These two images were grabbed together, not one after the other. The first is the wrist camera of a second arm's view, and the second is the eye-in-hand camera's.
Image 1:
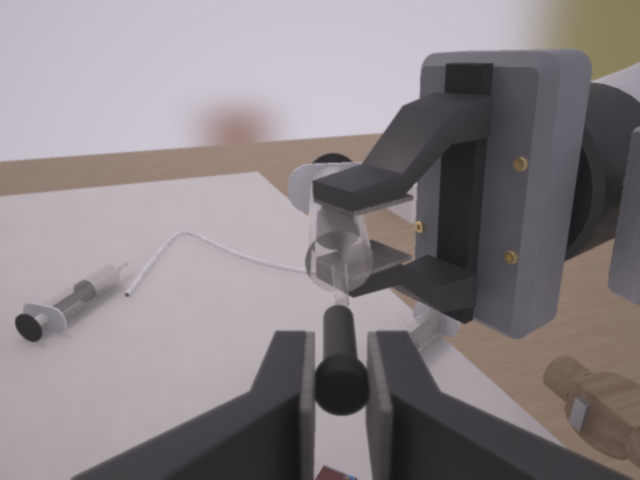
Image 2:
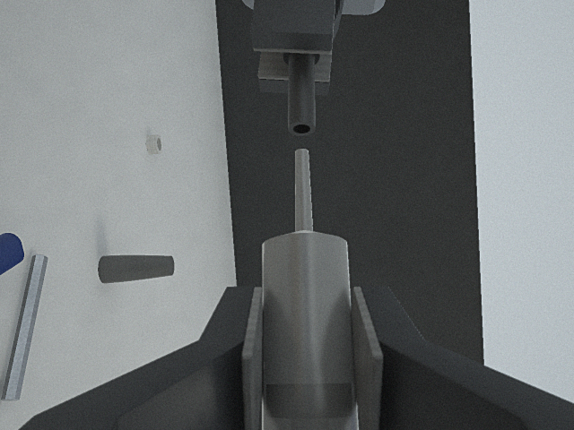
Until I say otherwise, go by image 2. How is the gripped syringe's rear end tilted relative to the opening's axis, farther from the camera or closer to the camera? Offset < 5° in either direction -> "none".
none
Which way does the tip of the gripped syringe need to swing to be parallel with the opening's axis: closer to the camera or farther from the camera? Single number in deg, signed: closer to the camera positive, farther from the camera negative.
0
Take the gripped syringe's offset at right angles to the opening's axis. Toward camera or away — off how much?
1.0 mm toward the camera.
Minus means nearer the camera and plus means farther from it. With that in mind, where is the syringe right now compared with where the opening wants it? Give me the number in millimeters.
-1.0 mm
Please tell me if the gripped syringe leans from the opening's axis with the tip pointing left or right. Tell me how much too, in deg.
Left, 1°
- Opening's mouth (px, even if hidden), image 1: (338,318)
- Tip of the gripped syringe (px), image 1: (342,303)
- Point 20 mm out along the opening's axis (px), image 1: (336,280)
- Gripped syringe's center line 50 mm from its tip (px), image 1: (336,229)
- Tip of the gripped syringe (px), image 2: (301,151)
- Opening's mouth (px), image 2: (301,129)
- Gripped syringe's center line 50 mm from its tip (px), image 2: (308,366)
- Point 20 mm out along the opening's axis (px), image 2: (301,202)
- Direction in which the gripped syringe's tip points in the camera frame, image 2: [-0.01, -0.94, 0.34]
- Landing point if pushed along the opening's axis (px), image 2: (301,126)
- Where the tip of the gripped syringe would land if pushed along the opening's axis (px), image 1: (342,318)
